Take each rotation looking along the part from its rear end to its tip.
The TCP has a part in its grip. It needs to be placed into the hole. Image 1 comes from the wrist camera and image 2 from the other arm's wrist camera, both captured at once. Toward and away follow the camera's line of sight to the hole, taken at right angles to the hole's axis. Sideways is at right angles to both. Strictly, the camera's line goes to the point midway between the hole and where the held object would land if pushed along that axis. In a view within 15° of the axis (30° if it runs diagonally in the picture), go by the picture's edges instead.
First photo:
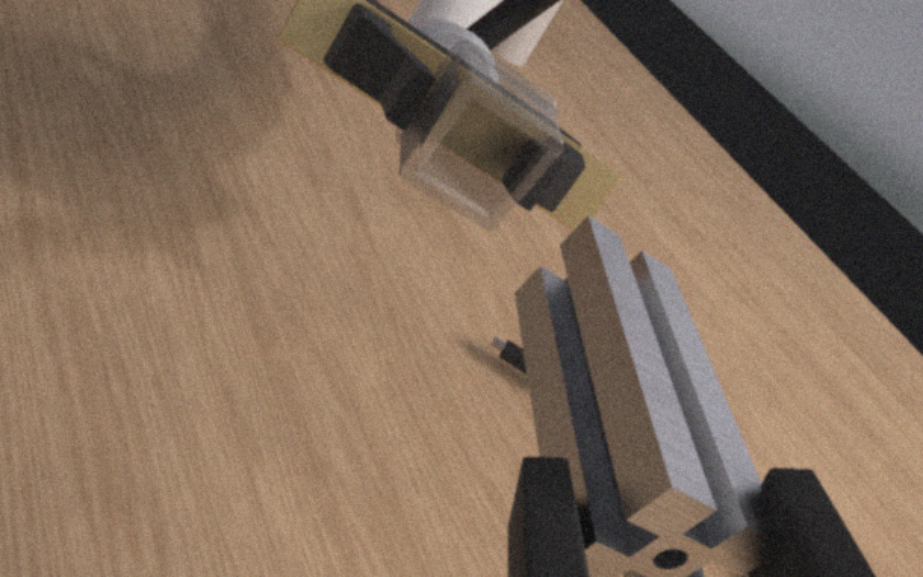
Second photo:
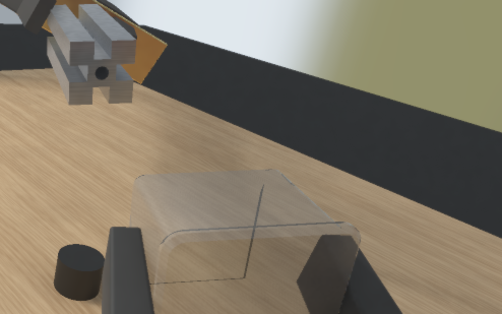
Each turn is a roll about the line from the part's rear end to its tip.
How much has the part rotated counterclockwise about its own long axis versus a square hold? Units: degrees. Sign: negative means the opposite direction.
-31
